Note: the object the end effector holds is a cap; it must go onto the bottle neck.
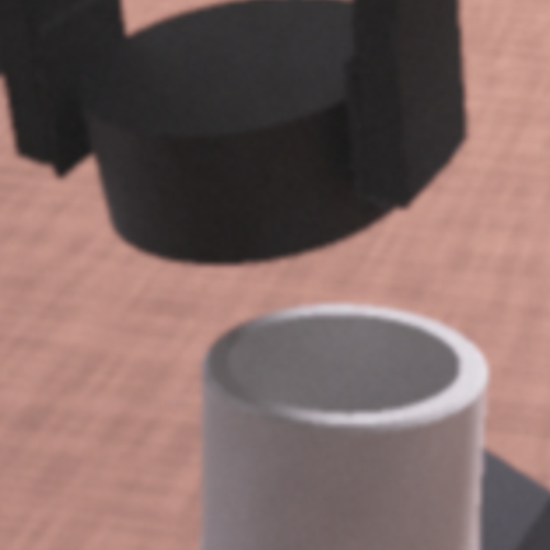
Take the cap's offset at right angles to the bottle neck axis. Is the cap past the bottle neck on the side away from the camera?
Yes
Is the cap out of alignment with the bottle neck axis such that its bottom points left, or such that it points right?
right
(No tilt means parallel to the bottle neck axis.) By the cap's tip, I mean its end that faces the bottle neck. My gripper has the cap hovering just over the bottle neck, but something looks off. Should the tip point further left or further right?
Further left.
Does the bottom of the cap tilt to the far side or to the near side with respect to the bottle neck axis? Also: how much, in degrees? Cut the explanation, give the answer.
far side, 6°
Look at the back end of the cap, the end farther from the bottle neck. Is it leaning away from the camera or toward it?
Toward it
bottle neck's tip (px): (344, 361)
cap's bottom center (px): (265, 188)
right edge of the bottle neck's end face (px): (481, 364)
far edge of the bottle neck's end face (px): (343, 305)
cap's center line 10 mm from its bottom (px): (247, 97)
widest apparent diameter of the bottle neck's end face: 273 px
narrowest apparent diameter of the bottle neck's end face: 118 px
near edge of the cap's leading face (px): (264, 264)
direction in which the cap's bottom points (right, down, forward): [0.14, 0.83, 0.54]
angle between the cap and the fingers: 5°
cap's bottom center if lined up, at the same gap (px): (347, 249)
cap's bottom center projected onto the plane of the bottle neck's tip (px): (263, 294)
